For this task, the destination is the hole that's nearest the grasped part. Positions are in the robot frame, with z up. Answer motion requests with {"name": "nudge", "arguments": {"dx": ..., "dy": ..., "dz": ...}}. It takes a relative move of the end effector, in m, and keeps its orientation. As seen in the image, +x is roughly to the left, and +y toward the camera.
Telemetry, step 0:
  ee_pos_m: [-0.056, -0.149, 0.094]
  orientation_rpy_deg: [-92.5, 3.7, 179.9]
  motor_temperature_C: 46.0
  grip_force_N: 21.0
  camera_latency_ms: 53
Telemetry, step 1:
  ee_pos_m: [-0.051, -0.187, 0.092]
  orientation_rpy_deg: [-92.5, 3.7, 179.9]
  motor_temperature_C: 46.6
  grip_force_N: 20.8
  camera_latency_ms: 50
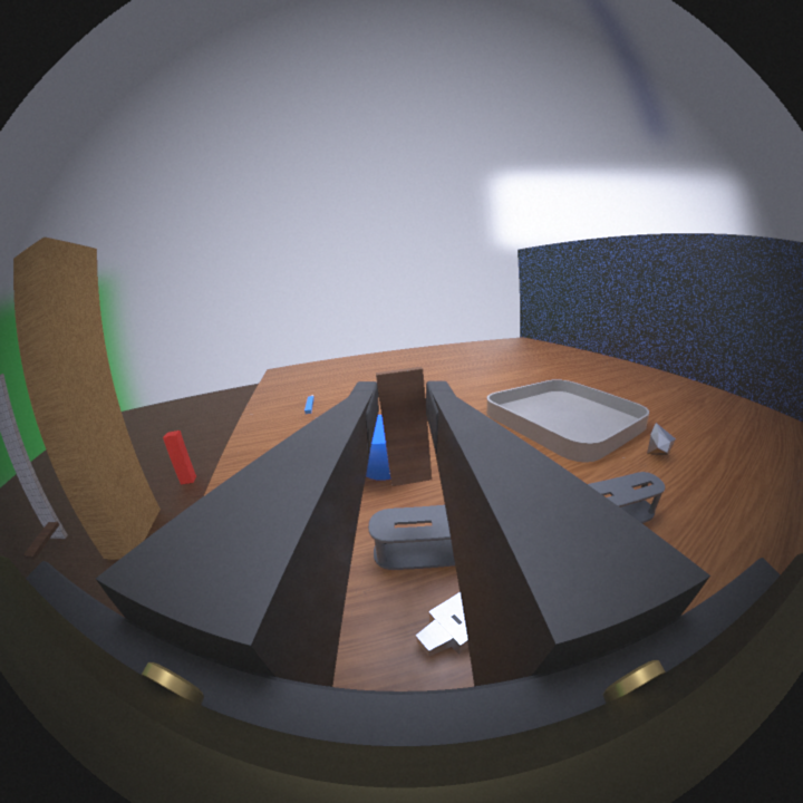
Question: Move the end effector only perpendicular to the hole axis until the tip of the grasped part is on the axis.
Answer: {"name": "nudge", "arguments": {"dx": 0.001, "dy": 0.002, "dz": 0.000}}
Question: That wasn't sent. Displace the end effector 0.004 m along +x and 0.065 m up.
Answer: {"name": "nudge", "arguments": {"dx": 0.004, "dy": 0.000, "dz": 0.065}}
